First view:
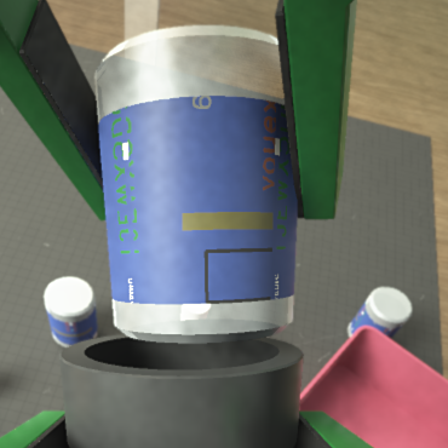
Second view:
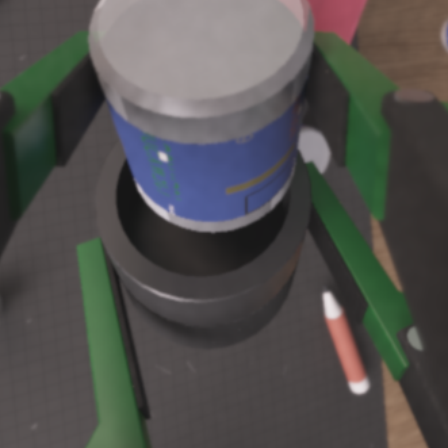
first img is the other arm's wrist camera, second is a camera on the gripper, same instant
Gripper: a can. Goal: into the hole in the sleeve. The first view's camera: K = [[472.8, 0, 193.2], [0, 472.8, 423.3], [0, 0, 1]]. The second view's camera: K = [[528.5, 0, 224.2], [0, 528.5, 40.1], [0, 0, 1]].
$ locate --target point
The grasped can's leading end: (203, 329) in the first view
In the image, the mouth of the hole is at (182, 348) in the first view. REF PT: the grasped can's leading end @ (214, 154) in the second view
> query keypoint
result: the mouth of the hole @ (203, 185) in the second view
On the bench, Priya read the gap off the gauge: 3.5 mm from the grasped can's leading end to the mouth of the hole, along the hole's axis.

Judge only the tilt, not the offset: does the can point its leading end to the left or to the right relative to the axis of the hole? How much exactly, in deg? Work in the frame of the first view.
right, 1°
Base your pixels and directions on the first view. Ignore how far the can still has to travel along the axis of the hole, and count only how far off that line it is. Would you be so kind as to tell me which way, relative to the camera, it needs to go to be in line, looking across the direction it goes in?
Toward the camera
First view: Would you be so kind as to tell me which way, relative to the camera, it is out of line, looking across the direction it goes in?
Away from the camera
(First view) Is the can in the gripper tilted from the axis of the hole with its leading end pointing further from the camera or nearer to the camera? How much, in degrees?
0°
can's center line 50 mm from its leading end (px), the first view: (198, 70)
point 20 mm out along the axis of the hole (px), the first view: (181, 252)
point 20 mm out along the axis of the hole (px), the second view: (199, 143)
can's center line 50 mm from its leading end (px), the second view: (200, 16)
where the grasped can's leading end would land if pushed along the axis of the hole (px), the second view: (214, 161)
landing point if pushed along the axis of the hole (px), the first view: (203, 344)
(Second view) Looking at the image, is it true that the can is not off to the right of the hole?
No
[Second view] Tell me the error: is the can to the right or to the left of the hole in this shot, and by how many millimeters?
To the right, 3 millimeters
